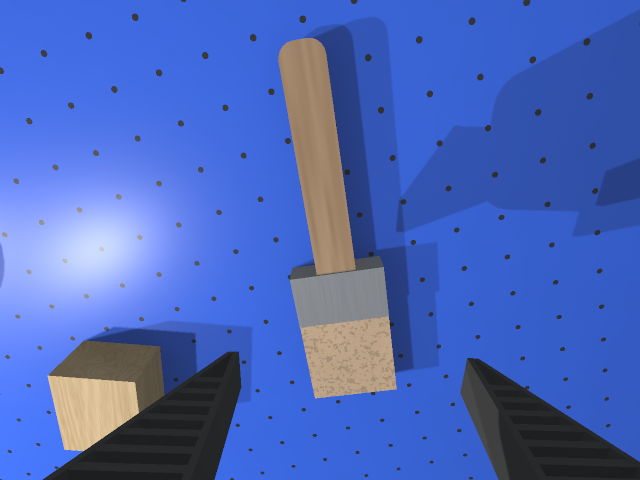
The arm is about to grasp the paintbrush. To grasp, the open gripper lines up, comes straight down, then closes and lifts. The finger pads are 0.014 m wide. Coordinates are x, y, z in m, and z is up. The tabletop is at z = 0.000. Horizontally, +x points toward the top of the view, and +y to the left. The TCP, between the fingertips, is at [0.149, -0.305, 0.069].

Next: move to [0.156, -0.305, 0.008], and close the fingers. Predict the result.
It's held firmly, and lifts cleanly.

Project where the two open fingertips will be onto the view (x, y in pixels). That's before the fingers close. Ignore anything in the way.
[269, 267] and [419, 271]

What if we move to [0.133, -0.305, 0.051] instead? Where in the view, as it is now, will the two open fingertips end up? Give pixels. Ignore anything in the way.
[254, 370] and [439, 375]

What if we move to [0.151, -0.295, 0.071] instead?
[205, 366] and [433, 372]

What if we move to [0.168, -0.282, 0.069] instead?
[160, 317] and [396, 323]

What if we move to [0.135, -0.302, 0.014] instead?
[263, 312] and [412, 316]

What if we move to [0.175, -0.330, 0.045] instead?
[320, 263] and [520, 268]

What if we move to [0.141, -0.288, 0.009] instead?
[234, 295] and [380, 299]

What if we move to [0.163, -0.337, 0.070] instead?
[342, 332] and [578, 338]
